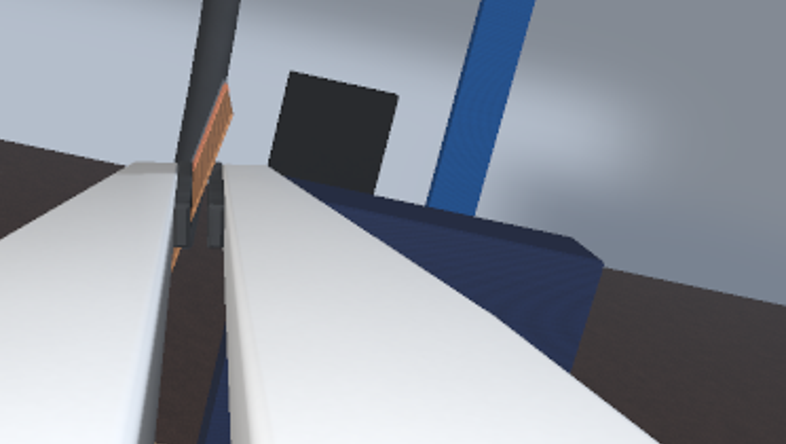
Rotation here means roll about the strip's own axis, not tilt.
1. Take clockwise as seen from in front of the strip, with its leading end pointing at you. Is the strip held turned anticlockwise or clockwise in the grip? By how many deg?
Anticlockwise, 19 degrees
